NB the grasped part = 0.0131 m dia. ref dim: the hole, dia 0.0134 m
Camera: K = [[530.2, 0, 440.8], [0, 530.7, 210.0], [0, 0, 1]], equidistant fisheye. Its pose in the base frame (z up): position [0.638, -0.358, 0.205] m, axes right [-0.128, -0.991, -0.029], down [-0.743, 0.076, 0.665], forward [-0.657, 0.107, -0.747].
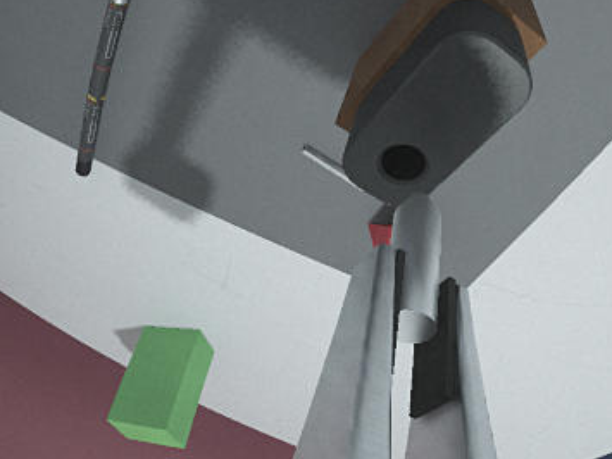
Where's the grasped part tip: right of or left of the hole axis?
Right
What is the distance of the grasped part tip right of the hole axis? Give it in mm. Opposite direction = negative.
6
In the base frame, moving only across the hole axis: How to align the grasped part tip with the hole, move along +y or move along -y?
+y
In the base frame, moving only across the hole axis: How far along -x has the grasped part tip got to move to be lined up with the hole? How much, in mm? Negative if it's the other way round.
-5
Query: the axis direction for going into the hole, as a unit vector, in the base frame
[0.00, 0.00, -1.00]
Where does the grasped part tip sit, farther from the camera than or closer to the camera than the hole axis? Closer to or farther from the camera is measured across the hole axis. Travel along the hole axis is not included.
Farther
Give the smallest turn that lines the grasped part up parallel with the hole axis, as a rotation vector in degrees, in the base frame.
[0, 0, 0]
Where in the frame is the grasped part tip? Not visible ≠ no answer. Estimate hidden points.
[419, 199]
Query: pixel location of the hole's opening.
[402, 165]
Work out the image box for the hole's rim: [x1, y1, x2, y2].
[380, 146, 425, 183]
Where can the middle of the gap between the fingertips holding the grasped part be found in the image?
[412, 276]
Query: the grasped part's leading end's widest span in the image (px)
19
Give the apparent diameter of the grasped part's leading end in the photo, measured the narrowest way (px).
14
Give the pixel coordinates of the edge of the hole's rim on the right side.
[425, 168]
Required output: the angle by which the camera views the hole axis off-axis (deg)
37
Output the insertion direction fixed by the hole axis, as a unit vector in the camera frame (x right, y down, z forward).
[0.03, -0.66, 0.75]
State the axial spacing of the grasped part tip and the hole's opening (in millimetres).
10
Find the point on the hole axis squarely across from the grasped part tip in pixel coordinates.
[399, 187]
